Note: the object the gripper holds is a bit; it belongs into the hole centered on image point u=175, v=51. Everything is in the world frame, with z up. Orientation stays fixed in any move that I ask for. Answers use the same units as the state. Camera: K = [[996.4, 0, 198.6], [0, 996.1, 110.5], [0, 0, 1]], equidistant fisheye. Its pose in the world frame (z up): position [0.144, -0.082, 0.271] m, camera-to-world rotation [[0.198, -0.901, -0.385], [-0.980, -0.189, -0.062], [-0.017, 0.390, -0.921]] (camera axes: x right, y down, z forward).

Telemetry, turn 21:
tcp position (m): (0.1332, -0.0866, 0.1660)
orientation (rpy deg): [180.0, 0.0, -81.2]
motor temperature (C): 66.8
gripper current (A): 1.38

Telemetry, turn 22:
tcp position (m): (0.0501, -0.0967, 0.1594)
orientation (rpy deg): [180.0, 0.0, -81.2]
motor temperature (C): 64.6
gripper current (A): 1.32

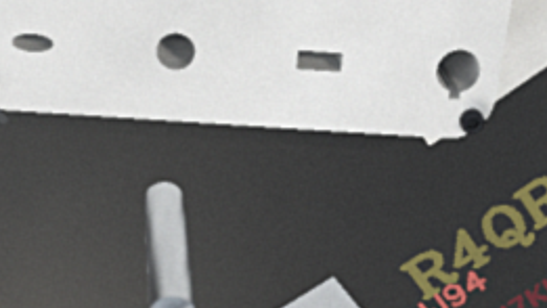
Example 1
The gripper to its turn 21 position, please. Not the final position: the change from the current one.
(0.0831, 0.0101, 0.0066)
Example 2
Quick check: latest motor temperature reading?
64.6 C
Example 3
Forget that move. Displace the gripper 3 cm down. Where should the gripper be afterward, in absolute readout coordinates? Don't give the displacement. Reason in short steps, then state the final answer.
Now at (0.0501, -0.0967, 0.1594)
Move by (0.0000, 0.0000, -0.0300)
x: 0.0501 + 0.0000 = 0.0501
y: -0.0967 + 0.0000 = -0.0967
z: 0.1594 - 0.0300 = 0.1294
Final answer: (0.0501, -0.0967, 0.1294)
